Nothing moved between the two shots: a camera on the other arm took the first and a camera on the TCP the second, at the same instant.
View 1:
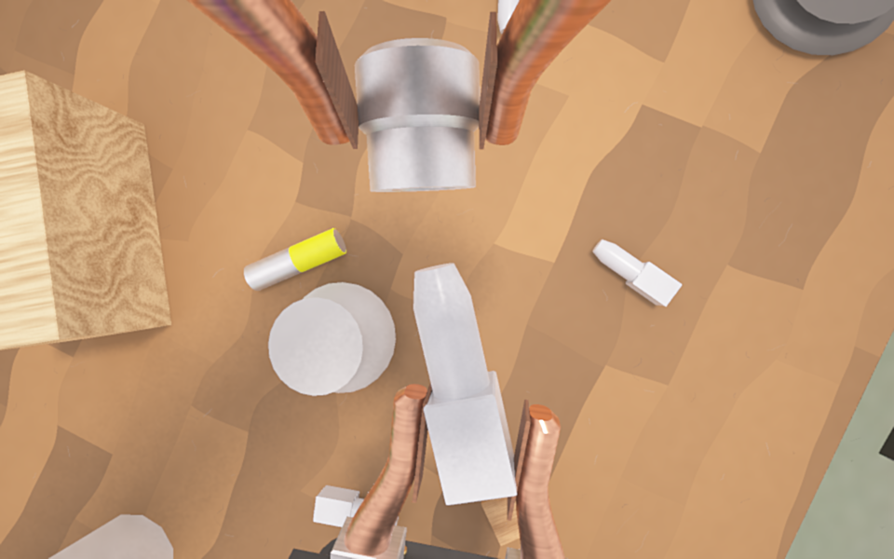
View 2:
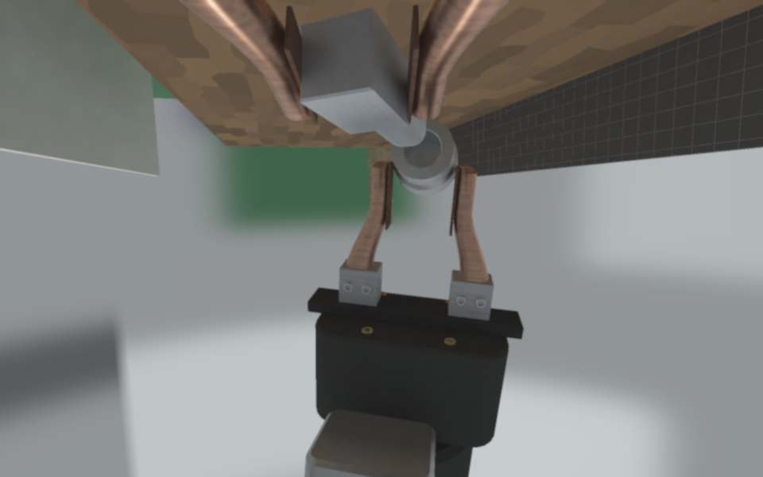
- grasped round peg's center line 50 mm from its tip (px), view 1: (480, 470)
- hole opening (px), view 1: (423, 189)
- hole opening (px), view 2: (421, 148)
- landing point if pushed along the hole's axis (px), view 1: (430, 188)
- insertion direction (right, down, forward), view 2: [0.18, 0.07, 0.98]
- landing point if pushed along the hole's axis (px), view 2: (417, 148)
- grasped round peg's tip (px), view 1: (434, 267)
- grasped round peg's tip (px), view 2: (412, 132)
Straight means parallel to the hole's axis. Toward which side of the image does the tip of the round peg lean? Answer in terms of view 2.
Right
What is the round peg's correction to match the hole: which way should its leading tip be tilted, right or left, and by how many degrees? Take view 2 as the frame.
Left, 10.6 degrees
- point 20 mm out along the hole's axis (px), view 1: (427, 278)
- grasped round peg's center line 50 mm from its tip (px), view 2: (340, 61)
